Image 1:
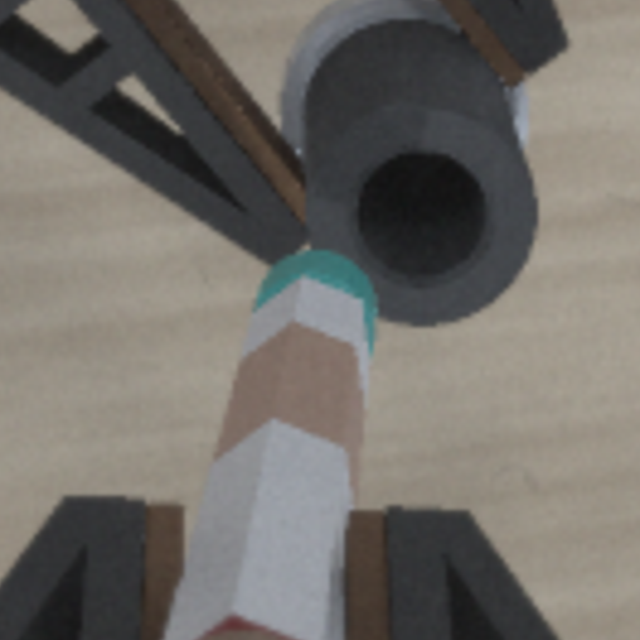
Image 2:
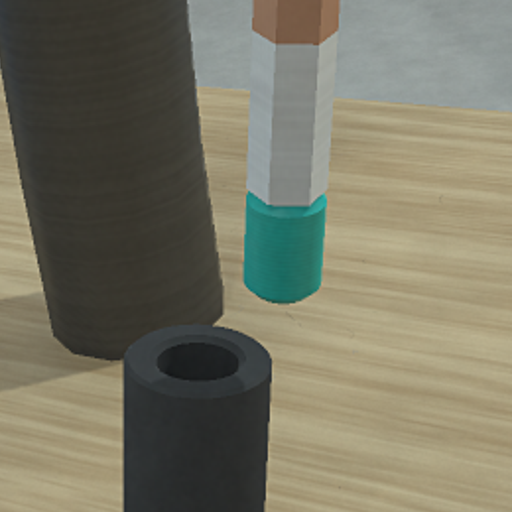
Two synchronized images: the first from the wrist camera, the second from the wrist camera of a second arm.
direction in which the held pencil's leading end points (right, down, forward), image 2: [0.00, 0.83, 0.55]
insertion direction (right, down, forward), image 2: [-0.01, 0.87, 0.49]

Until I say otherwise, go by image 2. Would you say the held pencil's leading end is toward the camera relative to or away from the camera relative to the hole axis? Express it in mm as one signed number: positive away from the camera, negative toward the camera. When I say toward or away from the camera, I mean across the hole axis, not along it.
-0.5
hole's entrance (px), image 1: (422, 215)

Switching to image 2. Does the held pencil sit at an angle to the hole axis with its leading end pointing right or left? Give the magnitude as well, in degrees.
right, 0.2°
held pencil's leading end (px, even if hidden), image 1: (316, 307)
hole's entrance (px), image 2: (197, 357)

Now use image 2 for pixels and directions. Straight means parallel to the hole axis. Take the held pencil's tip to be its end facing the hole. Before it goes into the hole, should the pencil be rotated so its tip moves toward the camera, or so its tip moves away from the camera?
It should be rotated so its tip moves toward the camera.
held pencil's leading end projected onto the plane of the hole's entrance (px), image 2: (277, 362)
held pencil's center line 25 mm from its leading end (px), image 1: (302, 385)
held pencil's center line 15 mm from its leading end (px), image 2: (289, 142)
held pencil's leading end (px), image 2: (281, 289)
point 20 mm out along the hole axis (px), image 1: (435, 289)

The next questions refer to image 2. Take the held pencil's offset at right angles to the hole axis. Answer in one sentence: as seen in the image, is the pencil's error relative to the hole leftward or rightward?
Its error is rightward.

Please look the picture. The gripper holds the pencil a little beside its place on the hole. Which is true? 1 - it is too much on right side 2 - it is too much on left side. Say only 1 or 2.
1
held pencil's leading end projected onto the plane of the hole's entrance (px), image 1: (315, 278)

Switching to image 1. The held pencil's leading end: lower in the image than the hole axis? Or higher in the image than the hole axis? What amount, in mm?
lower, 3.9 mm
